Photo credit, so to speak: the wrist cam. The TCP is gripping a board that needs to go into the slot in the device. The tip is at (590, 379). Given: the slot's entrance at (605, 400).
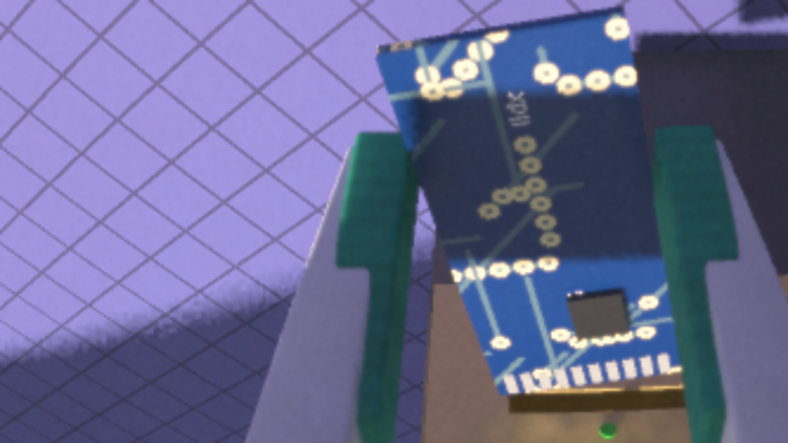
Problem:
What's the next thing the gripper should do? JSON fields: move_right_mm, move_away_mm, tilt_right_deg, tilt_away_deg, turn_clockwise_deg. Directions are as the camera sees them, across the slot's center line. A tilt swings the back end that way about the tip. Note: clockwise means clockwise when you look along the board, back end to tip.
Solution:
{"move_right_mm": 1.9, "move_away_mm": 0.3, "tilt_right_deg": 11, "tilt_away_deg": 0, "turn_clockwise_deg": 0}
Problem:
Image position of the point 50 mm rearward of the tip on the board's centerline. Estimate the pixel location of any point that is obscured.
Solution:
(499, 34)
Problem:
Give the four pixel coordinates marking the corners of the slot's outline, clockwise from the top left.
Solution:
(510, 392), (698, 386), (701, 405), (510, 412)
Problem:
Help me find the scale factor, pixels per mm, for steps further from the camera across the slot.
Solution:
6.7
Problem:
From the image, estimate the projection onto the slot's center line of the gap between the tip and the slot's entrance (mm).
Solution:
5 mm
